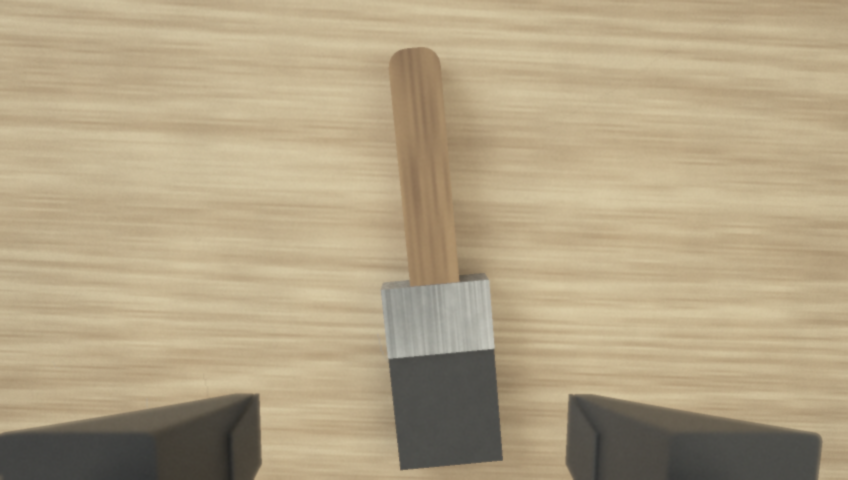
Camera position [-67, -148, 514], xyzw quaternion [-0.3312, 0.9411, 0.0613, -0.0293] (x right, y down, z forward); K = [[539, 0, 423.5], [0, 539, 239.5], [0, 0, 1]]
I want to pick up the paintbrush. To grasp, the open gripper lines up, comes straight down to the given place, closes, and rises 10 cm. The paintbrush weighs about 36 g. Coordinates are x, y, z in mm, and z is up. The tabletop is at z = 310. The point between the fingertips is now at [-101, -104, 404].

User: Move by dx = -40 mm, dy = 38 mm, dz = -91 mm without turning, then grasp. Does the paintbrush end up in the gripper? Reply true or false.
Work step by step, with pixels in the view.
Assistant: Open fingertips: [349, 448] and [515, 448]
Their height above the table: 3 mm
Way in: clear.
The fingers overlap it by 9 mm from their tips.
Width at the pads: 39 mm
Once gripped, the pads press on it head-on.
Weight: about 36 g
Center of mass: [435, 294], 63 mm horizontally from the middle of where it's gripped
The pads can hold that.
Answer: true

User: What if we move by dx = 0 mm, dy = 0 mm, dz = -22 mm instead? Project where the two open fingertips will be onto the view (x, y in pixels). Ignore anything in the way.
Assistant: [285, 387] and [543, 388]

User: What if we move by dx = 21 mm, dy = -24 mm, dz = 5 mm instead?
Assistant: [243, 288] and [575, 290]

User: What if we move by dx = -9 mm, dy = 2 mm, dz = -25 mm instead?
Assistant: [312, 409] and [563, 409]
